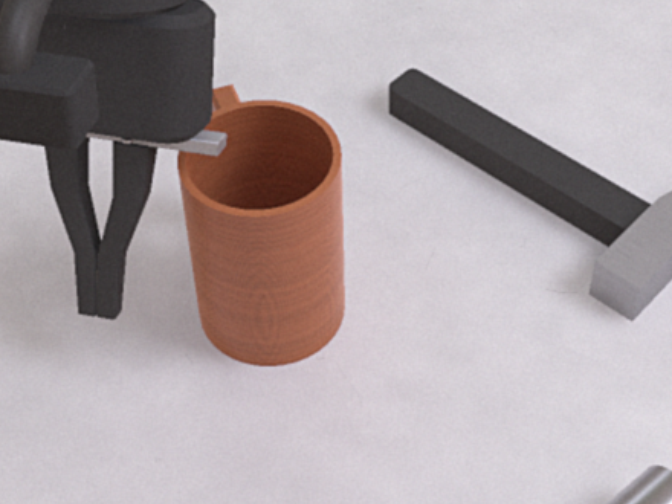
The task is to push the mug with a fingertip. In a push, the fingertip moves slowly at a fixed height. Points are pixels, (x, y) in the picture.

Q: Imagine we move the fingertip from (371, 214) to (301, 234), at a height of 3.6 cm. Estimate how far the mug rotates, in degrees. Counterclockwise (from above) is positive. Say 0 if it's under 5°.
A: 0
